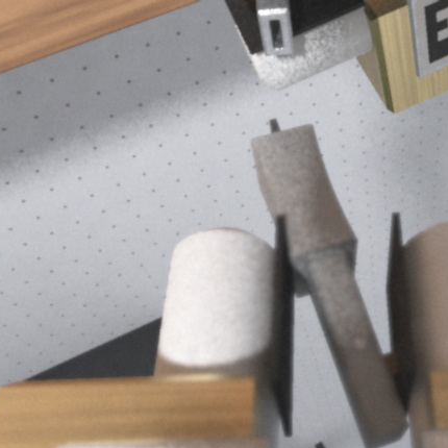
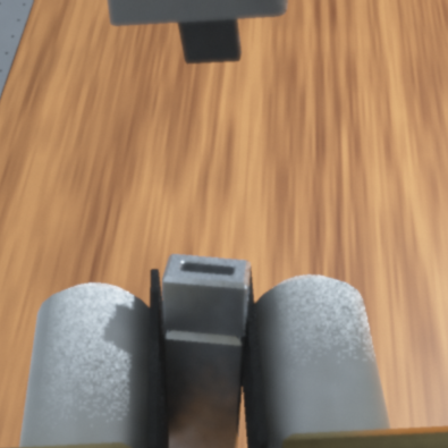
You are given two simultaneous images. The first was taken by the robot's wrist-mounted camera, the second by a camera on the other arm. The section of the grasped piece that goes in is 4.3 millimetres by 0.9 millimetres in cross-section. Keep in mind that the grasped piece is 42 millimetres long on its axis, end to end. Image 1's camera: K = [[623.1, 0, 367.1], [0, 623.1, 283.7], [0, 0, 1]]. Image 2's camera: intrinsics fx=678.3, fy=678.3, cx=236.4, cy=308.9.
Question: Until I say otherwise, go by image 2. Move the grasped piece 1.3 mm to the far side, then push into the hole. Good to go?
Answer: Not yet. That move goes the wrong way. Swing the grasped piece's back end 9° right and 12° to the far side, pivoting on its tip. Move the grasped piece 1.3 mm to the near side. Then push it straight in.
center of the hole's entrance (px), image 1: (276, 34)
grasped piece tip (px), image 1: (273, 129)
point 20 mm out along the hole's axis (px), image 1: (284, 136)
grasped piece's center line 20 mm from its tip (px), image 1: (321, 261)
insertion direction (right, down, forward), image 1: [-0.13, -0.86, 0.50]
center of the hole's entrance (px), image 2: (207, 267)
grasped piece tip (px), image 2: (213, 59)
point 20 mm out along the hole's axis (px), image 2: (211, 45)
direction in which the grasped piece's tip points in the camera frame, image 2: [0.12, 0.64, 0.76]
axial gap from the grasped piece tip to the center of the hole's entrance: 18.6 mm
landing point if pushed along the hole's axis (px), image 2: (209, 259)
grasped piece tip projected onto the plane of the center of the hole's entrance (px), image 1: (267, 35)

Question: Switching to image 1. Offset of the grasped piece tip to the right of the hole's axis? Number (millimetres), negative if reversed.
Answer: -1.3

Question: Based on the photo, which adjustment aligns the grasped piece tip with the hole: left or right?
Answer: right
